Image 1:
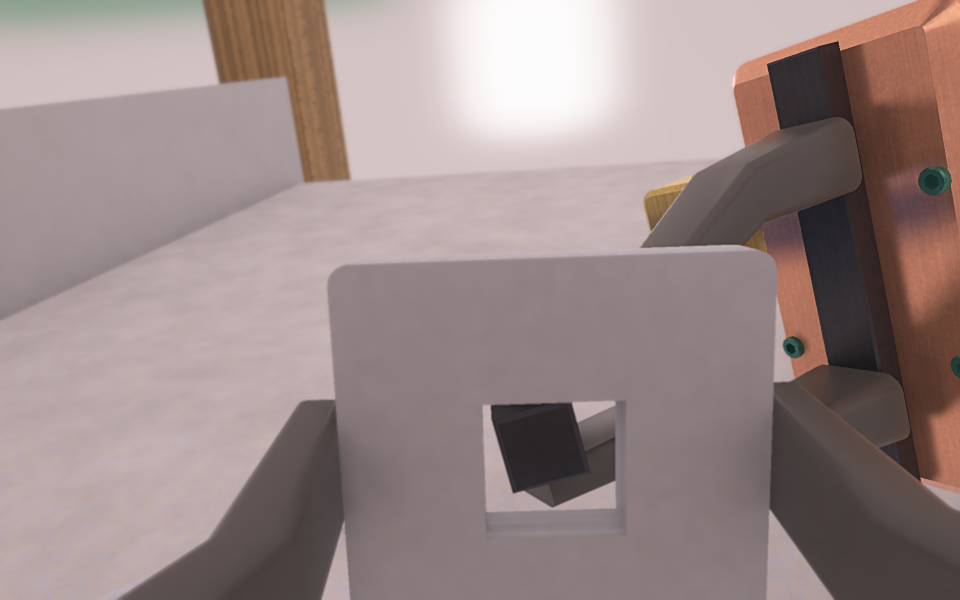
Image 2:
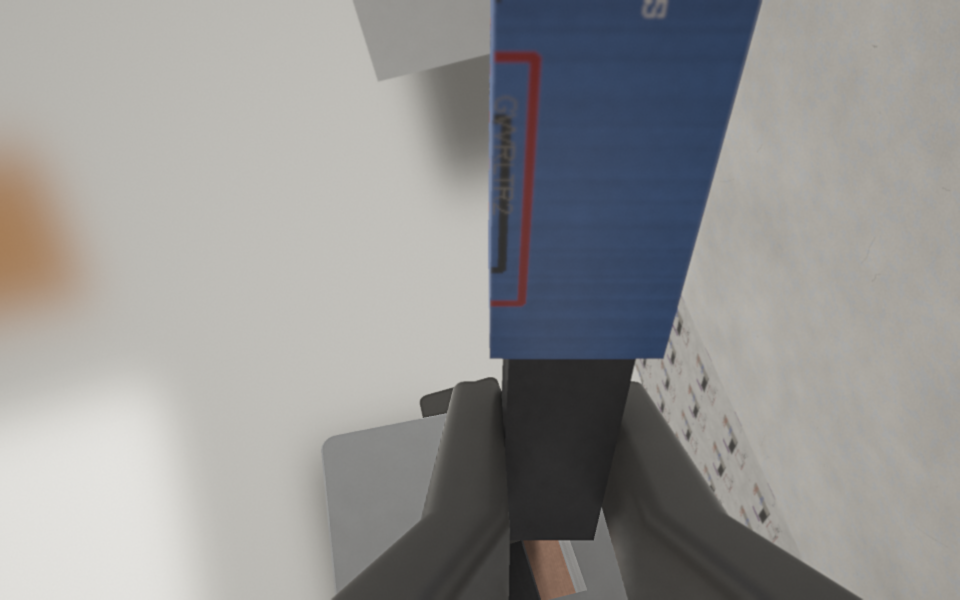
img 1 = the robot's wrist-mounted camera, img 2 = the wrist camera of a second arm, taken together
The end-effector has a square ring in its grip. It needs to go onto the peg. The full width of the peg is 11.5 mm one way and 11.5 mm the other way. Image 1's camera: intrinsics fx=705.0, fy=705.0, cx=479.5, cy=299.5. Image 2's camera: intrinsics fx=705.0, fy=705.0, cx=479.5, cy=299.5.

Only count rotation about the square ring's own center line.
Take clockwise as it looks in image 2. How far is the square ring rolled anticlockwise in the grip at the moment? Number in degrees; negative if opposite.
0
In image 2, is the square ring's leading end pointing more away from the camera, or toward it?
Toward
